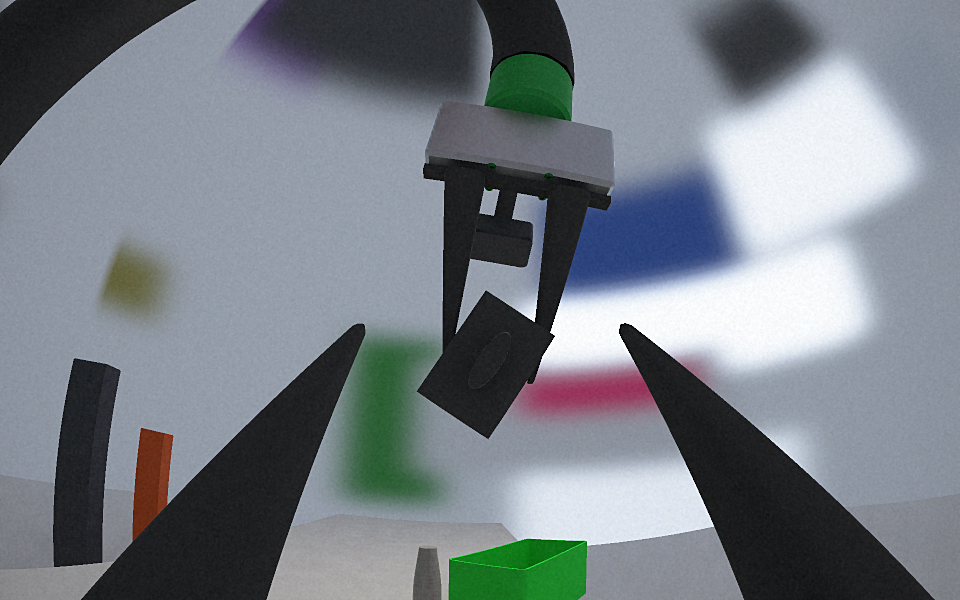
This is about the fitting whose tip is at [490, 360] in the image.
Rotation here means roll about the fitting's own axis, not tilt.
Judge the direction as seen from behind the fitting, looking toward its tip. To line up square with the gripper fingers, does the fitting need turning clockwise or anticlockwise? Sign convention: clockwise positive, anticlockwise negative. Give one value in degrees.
+24
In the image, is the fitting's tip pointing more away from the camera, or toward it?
Toward
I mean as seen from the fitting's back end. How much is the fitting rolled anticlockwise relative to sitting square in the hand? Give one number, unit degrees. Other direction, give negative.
+24
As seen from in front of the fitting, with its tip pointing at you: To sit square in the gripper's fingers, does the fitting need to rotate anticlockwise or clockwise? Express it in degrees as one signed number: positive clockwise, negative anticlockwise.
-24
